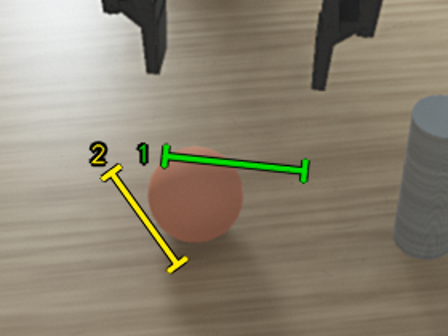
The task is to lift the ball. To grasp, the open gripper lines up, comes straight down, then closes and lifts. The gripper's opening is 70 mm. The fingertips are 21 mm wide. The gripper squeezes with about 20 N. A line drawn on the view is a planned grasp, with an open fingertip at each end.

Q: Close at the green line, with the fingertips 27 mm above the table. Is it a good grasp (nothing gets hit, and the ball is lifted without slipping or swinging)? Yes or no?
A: No
